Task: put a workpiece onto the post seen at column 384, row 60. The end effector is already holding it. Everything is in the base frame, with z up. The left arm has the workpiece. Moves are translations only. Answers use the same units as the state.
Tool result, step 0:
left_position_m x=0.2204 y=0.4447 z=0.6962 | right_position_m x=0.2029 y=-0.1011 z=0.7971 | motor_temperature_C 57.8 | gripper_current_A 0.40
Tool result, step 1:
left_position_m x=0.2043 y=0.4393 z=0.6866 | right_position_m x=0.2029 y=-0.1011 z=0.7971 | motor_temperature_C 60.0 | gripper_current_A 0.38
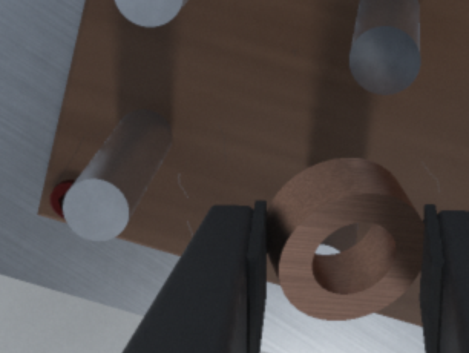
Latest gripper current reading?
0.38 A
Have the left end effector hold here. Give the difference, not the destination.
x=0.0000 y=0.0000 z=0.0000
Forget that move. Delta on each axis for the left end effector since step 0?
x=-0.0161 y=-0.0054 z=-0.0096
